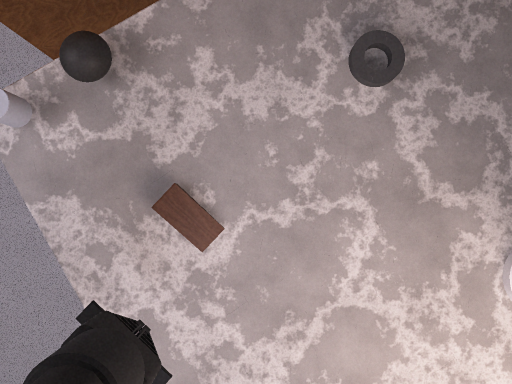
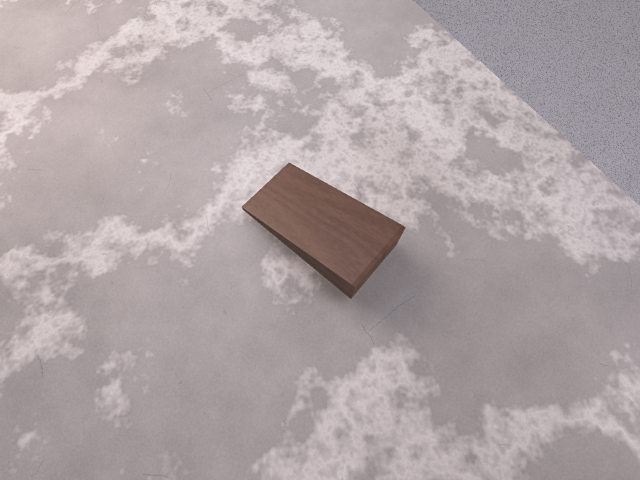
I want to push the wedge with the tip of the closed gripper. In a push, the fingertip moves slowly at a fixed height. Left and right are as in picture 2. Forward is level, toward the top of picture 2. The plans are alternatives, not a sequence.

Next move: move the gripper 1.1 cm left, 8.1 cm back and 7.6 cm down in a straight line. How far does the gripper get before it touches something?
About 10.4 cm

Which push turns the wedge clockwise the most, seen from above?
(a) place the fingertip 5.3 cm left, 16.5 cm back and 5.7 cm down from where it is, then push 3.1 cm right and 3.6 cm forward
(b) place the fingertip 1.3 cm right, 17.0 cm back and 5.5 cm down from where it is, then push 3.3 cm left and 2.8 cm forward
(b)

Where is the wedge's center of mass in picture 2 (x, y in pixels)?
(332, 232)

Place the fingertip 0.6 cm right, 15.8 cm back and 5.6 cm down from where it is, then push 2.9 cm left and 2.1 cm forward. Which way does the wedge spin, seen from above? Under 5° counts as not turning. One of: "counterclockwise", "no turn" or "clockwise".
clockwise

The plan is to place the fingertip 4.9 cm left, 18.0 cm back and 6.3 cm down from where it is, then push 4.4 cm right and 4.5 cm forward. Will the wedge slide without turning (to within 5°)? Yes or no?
No

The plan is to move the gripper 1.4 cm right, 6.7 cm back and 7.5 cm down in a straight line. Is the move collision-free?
No
